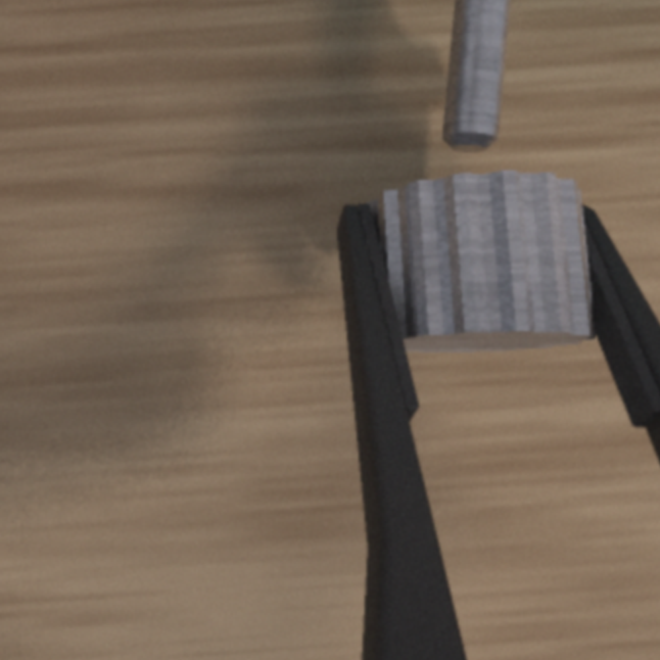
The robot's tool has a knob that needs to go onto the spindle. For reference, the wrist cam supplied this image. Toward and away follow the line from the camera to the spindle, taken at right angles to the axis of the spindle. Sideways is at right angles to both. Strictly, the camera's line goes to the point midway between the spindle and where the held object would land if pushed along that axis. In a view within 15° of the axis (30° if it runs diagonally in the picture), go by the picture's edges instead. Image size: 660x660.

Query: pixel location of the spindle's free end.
[469, 148]

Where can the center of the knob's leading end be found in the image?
[467, 199]

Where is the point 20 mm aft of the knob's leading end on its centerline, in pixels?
[477, 327]

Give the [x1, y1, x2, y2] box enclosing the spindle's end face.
[451, 144, 486, 152]

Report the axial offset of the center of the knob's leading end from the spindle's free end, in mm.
8 mm

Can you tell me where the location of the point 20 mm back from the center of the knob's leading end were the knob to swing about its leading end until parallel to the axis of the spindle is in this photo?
[456, 327]

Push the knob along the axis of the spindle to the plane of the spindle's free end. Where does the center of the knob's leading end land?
[472, 150]

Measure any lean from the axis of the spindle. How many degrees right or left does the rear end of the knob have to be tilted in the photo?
8.6° left.

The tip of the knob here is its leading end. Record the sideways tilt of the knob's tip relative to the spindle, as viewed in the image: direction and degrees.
Left, 8.6°

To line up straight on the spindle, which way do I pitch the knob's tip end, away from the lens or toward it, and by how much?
Toward the lens, 3.3°

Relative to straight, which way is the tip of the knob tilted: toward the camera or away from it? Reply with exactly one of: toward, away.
away

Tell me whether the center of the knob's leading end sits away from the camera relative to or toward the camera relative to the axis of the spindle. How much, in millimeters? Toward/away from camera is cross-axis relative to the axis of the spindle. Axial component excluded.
away, 1 mm
